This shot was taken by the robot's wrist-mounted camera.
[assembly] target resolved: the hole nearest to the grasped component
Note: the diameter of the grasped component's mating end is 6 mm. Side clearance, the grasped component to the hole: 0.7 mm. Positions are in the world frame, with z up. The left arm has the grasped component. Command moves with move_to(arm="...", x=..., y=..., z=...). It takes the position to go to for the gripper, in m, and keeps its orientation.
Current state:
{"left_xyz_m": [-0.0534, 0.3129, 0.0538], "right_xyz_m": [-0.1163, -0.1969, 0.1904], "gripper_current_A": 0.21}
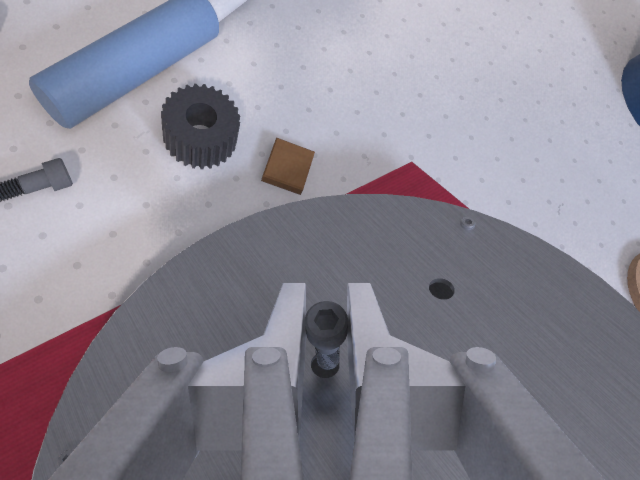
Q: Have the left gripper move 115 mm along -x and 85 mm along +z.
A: move_to(arm="left", x=-0.1684, y=0.3129, z=0.1388)
